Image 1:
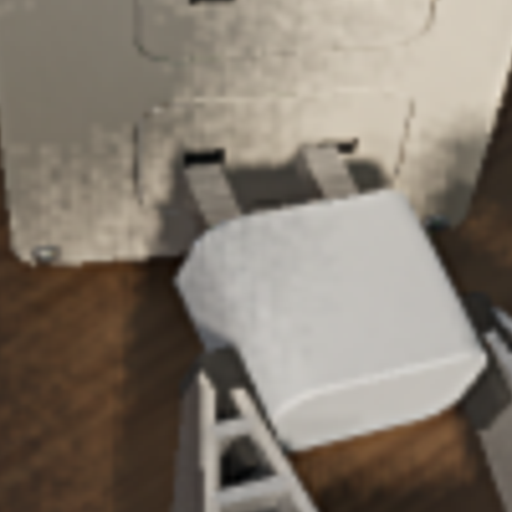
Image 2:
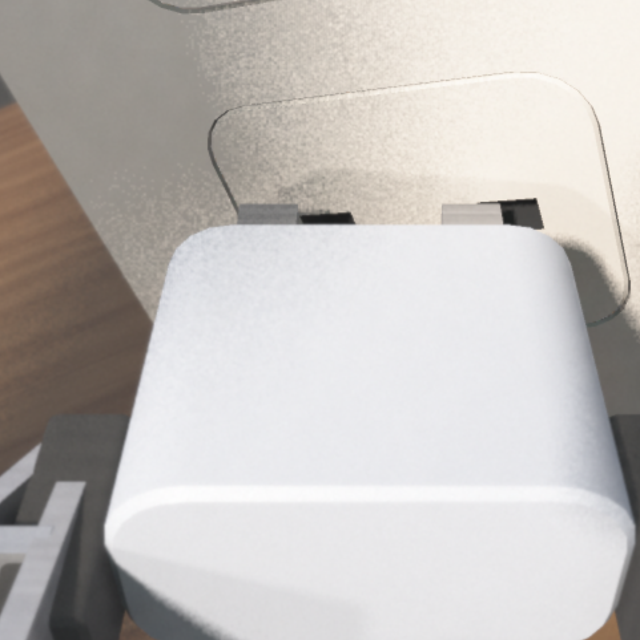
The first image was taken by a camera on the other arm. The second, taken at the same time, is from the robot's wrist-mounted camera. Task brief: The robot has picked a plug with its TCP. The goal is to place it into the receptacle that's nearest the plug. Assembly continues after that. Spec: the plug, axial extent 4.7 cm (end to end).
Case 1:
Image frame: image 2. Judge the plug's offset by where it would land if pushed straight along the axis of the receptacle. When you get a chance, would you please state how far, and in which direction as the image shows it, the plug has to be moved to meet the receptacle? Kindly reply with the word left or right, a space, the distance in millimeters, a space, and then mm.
right 5.2 mm
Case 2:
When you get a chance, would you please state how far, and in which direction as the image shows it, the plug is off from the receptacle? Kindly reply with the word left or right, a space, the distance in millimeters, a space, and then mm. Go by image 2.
left 5.2 mm
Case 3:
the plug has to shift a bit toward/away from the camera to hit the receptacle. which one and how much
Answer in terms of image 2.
away, 1.9 mm
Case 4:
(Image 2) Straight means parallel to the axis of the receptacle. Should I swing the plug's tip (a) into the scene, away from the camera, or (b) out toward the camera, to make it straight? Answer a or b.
b
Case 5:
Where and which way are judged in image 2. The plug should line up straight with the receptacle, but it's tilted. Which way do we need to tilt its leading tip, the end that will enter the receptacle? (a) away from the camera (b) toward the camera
b
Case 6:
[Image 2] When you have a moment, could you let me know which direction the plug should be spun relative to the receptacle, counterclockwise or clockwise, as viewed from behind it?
Counterclockwise
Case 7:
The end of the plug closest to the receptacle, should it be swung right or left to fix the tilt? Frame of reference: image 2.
It should be swung right.
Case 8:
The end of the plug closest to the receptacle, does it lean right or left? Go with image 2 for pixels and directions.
It leans left.
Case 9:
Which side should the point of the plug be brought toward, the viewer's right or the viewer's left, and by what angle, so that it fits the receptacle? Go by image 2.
The viewer's right, 13°
